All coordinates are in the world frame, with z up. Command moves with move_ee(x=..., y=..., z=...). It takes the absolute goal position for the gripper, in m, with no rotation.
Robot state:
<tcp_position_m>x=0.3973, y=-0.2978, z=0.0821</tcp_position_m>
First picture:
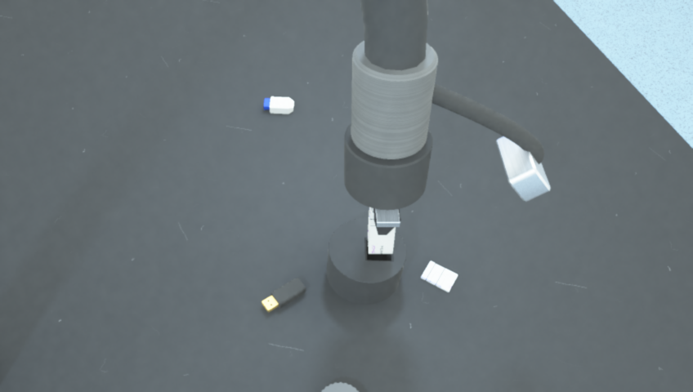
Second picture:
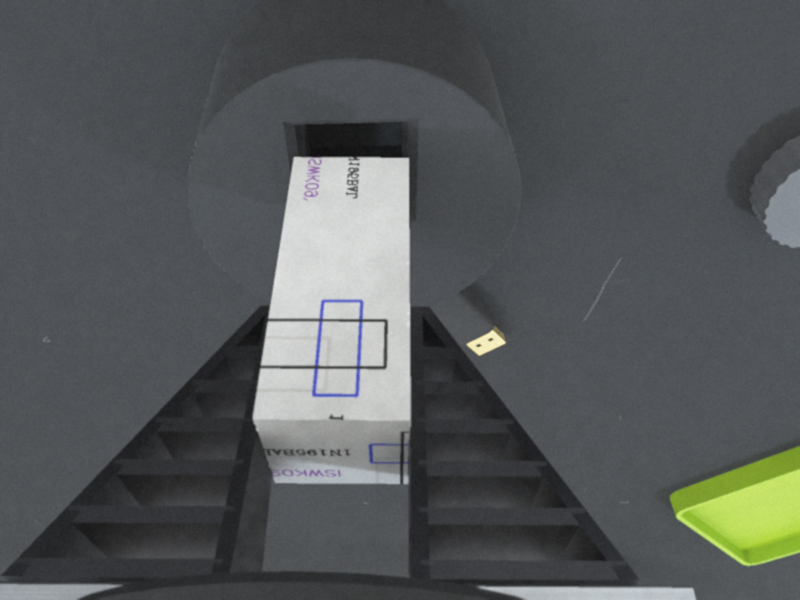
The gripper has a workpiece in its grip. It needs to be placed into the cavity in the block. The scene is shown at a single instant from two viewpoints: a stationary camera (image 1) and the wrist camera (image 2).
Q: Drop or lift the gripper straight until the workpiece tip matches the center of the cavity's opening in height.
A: move_ee(x=0.3973, y=-0.2978, z=0.0736)
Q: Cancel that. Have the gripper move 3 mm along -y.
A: move_ee(x=0.3973, y=-0.3008, z=0.0821)
